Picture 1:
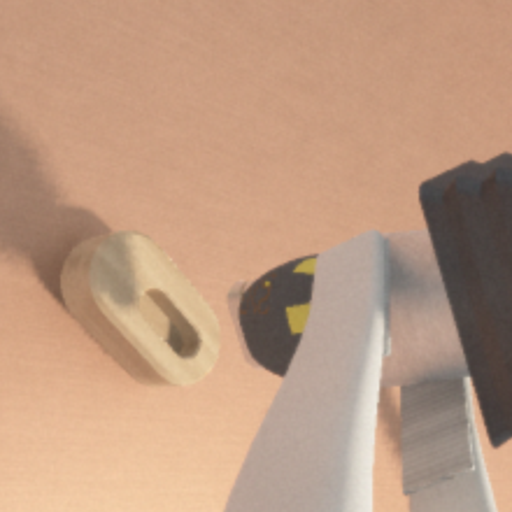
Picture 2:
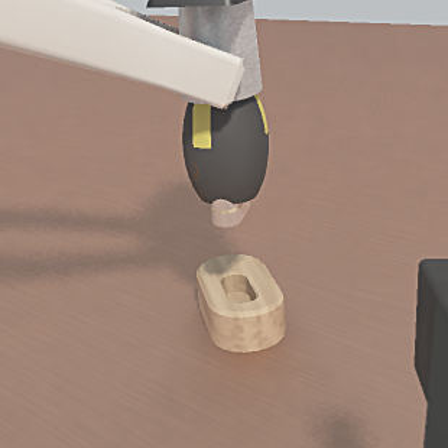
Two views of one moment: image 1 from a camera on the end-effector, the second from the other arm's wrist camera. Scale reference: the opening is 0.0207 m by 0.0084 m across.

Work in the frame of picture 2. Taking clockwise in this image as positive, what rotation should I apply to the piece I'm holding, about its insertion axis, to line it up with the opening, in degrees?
-26°
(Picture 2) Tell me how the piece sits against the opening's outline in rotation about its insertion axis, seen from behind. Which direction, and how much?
Clockwise, 26 degrees
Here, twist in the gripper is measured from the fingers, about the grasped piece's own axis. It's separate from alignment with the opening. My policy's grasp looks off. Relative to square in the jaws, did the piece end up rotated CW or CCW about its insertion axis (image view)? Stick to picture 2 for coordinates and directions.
CW
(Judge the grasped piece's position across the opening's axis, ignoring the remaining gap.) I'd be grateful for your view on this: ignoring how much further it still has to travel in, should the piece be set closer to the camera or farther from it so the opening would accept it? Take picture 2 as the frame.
farther
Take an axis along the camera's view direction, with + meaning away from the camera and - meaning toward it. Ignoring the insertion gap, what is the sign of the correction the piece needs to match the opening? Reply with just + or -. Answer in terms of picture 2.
+
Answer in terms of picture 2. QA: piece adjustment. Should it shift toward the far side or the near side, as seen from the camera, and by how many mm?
Far side, 3 mm
